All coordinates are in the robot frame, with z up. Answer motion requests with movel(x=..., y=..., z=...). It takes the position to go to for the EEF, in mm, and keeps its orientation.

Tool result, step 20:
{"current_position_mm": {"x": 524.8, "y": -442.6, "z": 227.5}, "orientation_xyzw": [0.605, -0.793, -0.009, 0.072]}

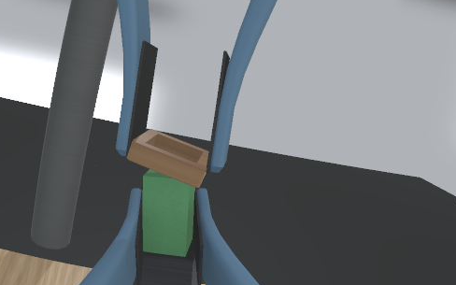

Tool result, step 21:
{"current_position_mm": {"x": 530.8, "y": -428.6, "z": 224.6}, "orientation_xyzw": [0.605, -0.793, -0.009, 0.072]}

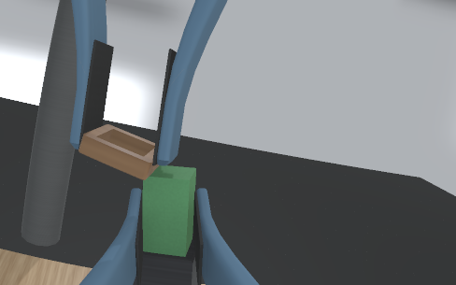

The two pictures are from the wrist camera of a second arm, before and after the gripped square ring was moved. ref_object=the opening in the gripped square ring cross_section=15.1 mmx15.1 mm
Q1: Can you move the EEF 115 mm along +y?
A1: movel(x=530.8, y=-313.6, z=224.6)
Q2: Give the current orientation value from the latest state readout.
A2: [0.605, -0.793, -0.009, 0.072]
